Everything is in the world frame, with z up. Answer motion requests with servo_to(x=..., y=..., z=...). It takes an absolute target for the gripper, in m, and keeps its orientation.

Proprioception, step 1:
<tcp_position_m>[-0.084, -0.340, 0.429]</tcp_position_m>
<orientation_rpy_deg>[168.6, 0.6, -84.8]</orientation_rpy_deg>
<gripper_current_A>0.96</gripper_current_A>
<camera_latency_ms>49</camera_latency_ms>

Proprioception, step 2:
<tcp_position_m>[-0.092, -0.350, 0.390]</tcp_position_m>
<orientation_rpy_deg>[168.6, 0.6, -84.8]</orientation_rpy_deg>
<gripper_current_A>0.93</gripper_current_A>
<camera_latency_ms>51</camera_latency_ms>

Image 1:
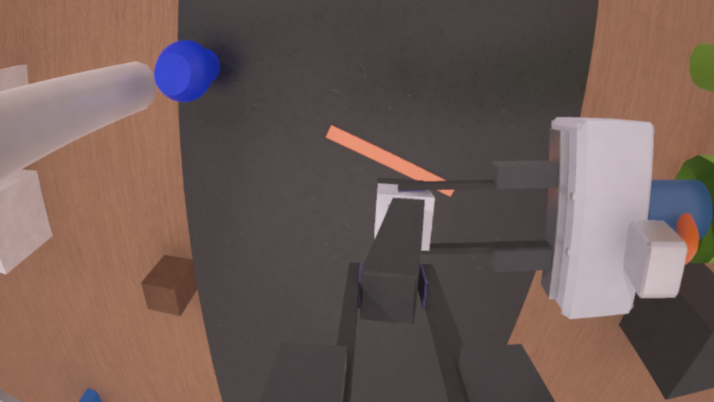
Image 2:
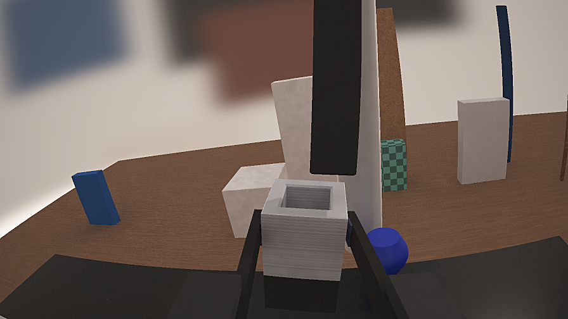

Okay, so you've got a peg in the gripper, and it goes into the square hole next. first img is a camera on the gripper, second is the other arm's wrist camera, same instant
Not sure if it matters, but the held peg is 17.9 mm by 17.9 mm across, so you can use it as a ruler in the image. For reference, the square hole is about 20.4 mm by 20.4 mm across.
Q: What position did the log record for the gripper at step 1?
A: [-0.084, -0.340, 0.429]
